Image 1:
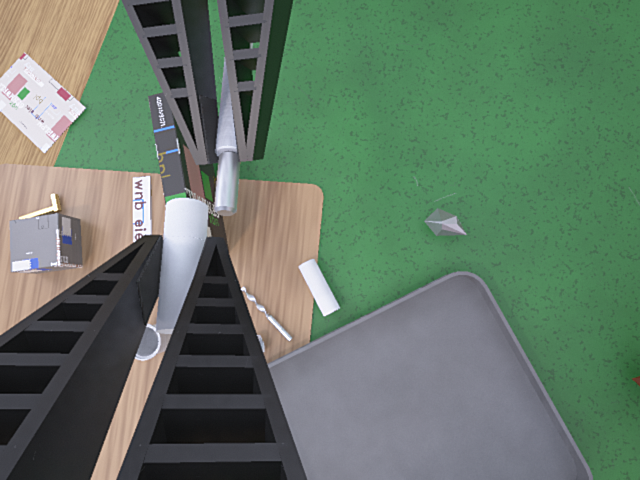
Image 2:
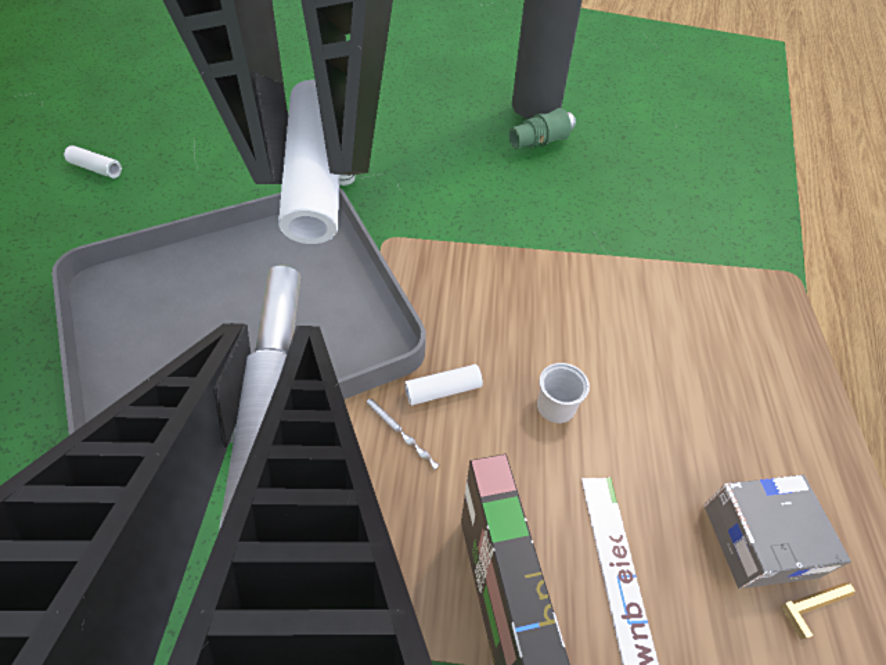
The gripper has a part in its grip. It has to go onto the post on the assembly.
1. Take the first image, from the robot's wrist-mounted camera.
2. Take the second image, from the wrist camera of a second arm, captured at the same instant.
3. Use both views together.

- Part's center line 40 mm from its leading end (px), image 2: (315, 108)
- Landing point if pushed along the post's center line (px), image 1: (188, 198)
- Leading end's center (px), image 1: (187, 206)
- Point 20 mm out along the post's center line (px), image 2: (293, 210)
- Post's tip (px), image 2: (284, 271)
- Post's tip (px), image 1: (225, 213)
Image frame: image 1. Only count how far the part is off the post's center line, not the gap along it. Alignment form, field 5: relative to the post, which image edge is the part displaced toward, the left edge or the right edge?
Left edge
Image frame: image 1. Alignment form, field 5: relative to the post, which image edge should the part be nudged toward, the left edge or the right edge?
Right edge
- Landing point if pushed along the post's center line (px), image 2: (307, 238)
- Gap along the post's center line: 3.1 mm
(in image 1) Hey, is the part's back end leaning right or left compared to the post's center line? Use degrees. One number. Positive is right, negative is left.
2
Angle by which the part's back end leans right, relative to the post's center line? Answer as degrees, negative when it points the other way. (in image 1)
2
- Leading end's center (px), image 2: (308, 227)
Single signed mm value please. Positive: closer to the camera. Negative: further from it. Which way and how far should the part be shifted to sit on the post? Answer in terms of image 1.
-10.4
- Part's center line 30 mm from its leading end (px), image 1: (181, 290)
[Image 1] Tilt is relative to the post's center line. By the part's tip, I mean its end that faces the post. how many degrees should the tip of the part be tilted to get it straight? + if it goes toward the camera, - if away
+2°
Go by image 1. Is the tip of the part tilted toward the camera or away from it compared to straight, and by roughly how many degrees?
Away from the camera, 2°
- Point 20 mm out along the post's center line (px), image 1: (220, 263)
